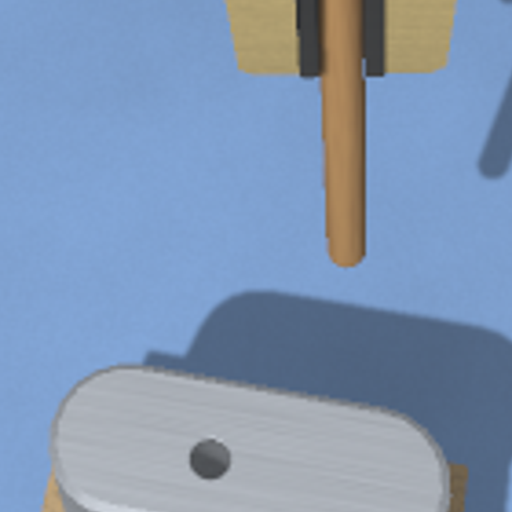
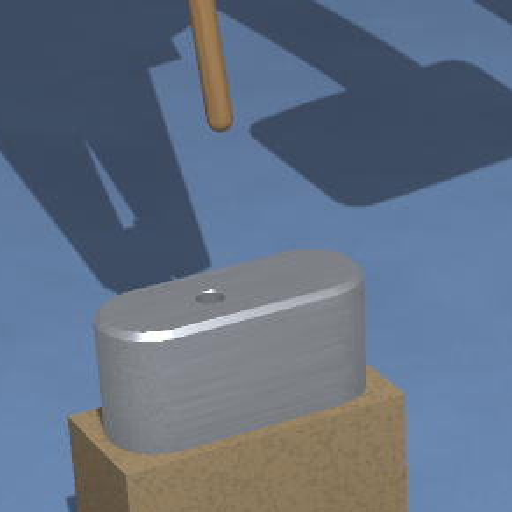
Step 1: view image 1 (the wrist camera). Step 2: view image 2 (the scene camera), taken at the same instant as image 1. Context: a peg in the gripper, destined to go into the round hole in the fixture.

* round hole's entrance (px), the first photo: (210, 458)
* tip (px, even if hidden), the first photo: (346, 258)
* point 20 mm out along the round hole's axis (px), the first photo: (204, 387)
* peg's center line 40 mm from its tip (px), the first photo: (341, 16)
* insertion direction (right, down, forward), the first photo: [0.03, 0.60, 0.80]
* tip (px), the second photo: (221, 131)
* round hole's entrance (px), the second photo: (210, 297)
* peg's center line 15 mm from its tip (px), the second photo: (206, 36)
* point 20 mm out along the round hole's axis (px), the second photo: (202, 173)
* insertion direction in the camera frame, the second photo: [-0.01, 0.85, 0.52]
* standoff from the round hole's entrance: 18.3 mm
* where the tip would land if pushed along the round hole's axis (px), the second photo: (228, 240)
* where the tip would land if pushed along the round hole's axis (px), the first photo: (342, 329)
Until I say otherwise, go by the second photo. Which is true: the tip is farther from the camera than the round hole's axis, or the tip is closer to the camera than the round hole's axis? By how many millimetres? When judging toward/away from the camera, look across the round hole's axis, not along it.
farther, 20.4 mm
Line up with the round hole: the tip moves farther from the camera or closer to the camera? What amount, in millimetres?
closer, 20.4 mm
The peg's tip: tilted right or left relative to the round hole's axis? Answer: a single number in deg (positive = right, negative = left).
+5
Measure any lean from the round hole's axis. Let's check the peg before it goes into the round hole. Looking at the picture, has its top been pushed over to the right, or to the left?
Left
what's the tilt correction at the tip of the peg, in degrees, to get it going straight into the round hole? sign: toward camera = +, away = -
-4°
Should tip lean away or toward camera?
away
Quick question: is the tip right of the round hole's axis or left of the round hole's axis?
right
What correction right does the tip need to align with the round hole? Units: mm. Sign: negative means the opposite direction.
-3.3
